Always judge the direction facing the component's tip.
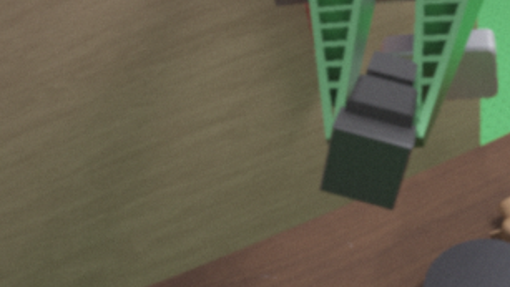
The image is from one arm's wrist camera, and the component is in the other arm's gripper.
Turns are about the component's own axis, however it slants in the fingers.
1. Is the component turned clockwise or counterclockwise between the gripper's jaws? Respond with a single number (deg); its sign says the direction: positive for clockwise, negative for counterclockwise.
19
